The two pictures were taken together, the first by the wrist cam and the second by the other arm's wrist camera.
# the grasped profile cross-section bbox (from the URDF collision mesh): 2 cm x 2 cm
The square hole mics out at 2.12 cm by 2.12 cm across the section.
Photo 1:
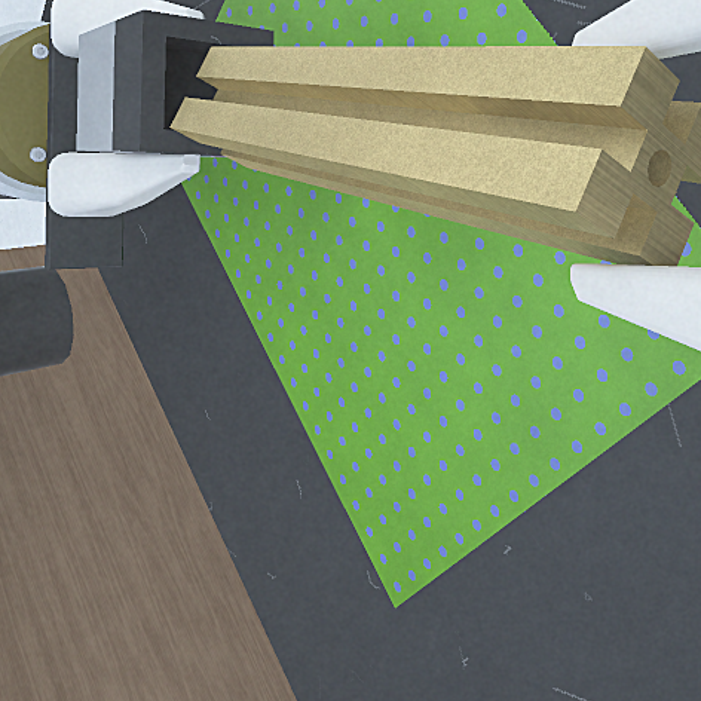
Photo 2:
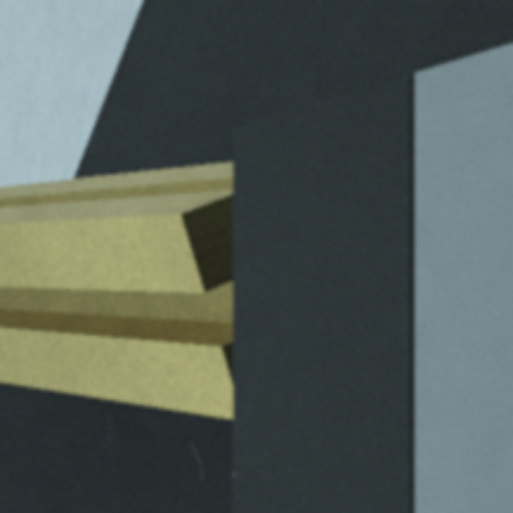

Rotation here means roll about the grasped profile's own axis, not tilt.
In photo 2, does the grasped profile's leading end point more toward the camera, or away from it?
toward

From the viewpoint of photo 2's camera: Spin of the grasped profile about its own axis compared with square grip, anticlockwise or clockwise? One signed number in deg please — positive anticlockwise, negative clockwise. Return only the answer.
23

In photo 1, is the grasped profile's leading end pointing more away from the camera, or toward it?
away
